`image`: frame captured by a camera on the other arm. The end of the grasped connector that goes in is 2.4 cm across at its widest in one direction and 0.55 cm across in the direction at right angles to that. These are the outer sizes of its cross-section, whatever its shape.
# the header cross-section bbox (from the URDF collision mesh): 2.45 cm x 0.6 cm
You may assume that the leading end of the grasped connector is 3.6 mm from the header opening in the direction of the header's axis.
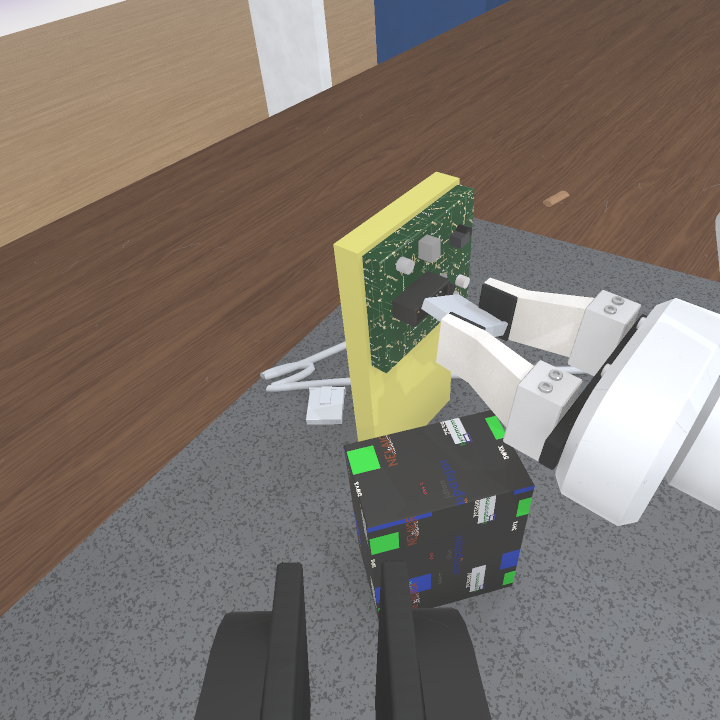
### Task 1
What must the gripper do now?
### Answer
Swing the grasped connector's tail end 9° up in the image and 8° away from the camera, pivoting on its leading end. Roll it 24° counterclockwise, as seen from its tail end. Shift the grasped connector 2.0 mm down in the image and 1.3 mm away from the camera. Then slide it straight in.
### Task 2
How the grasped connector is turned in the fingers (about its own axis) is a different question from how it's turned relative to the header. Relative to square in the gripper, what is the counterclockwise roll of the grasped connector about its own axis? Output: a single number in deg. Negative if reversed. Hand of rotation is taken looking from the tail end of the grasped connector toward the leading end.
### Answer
-19
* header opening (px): [432, 302]
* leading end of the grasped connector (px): [440, 301]
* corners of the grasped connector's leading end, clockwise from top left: [424, 297], [458, 293], [454, 304], [420, 308]
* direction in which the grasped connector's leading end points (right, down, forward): [-0.62, -0.52, 0.58]
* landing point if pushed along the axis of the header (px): [433, 298]
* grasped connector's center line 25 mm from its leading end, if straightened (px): [488, 321]
